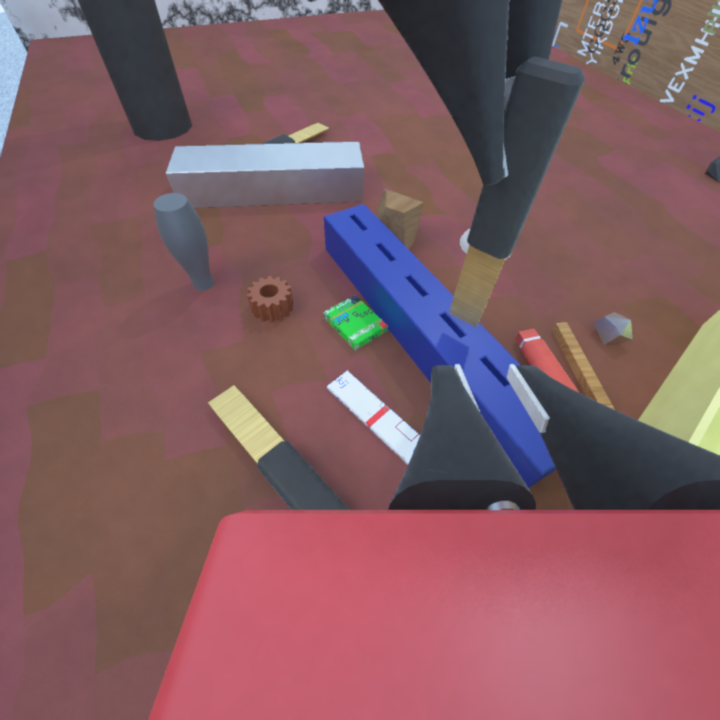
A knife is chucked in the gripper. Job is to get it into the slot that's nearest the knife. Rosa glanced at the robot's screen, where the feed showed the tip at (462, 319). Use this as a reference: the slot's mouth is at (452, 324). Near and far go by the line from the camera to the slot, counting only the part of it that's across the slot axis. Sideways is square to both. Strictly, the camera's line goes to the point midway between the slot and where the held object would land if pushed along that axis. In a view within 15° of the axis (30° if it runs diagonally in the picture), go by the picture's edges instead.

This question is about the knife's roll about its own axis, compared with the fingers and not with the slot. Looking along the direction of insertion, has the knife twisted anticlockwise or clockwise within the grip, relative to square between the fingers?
anticlockwise

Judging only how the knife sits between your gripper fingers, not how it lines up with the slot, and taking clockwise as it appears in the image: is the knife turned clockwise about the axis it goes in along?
No

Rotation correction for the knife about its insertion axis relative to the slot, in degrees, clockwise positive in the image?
+23

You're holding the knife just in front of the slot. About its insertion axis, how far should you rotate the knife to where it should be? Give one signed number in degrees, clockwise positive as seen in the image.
+23°

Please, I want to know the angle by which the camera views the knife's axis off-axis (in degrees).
44 degrees

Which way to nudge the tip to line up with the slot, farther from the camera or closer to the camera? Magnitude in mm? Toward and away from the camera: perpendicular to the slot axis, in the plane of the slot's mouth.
Farther, 3.2 mm

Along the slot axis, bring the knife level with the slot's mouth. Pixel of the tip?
(458, 331)

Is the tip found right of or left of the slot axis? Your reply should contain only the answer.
Right

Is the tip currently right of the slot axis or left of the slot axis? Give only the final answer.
Right

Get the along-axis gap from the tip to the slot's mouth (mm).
8.6 mm

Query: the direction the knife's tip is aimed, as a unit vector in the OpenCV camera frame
[-0.02, 0.58, 0.81]

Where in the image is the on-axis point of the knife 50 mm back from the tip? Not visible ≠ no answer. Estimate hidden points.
(492, 236)

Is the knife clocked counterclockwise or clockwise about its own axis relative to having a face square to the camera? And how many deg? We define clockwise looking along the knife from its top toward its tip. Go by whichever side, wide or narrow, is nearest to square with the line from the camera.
Clockwise, 15 degrees
